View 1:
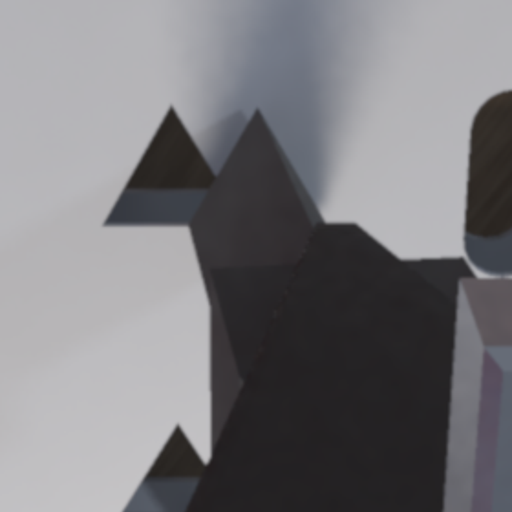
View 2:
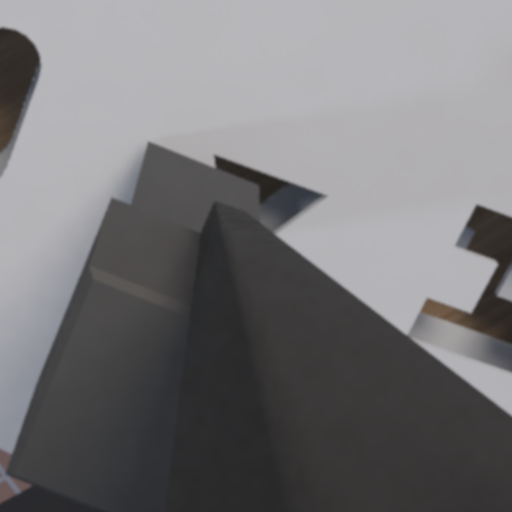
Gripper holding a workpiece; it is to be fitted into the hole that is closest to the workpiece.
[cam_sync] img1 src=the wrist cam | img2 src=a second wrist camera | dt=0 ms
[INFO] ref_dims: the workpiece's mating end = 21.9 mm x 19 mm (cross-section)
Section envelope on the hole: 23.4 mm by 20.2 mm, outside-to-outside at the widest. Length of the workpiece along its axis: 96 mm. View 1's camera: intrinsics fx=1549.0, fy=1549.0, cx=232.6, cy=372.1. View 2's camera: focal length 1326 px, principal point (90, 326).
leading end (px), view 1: (256, 184)
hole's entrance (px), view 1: (173, 186)
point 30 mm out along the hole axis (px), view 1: (165, 255)
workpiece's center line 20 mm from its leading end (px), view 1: (275, 231)
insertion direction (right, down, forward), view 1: [0.00, -0.43, 0.90]
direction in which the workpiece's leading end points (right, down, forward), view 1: [-0.12, -0.45, 0.89]
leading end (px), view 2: (190, 193)
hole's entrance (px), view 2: (256, 207)
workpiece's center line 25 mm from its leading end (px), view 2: (184, 236)
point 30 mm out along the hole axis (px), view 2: (277, 270)
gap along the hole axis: 2.6 mm
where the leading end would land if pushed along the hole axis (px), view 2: (189, 189)
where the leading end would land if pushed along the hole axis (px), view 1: (256, 179)
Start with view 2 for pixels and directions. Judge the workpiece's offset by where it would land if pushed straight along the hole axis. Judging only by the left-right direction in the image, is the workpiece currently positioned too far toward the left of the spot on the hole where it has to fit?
Yes
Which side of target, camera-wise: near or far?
Near.
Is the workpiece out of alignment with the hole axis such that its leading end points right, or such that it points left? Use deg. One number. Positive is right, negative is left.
+5
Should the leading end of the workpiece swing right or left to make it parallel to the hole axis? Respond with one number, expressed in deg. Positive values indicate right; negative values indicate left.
-5
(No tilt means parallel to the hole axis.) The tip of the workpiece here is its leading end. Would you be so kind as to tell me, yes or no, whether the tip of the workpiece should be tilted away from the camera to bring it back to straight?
No
